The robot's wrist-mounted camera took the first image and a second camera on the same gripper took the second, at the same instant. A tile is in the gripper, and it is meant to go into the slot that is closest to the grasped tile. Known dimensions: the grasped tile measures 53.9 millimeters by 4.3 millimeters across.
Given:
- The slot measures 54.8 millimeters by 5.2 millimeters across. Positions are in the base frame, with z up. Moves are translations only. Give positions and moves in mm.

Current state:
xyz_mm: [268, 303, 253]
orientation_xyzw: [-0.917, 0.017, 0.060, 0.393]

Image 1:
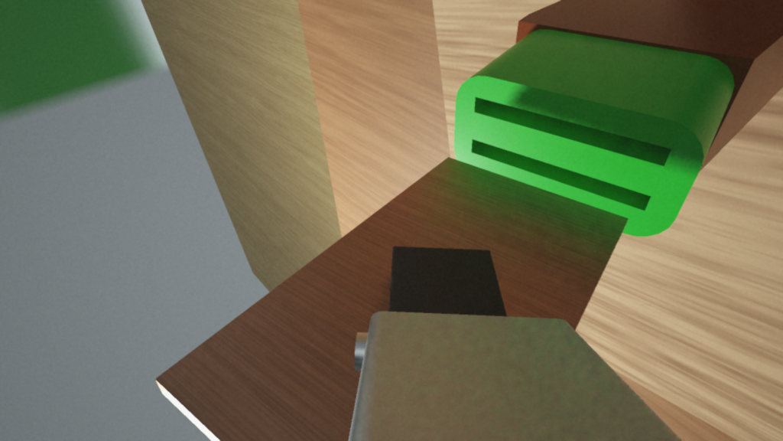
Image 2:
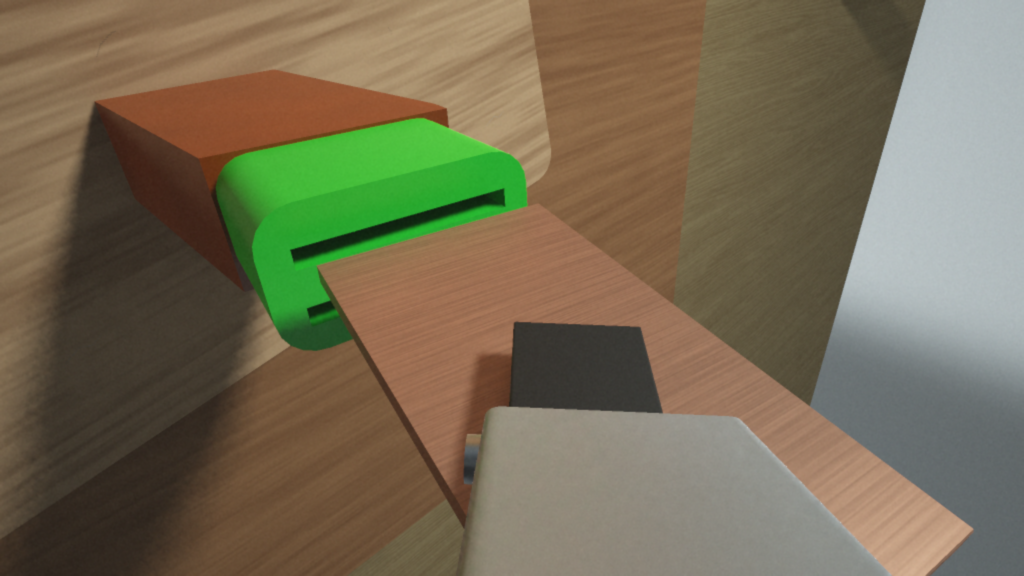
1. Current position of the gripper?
[268, 303, 253]

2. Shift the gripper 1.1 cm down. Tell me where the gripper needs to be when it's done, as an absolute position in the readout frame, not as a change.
[268, 303, 242]

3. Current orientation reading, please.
[-0.917, 0.017, 0.060, 0.393]
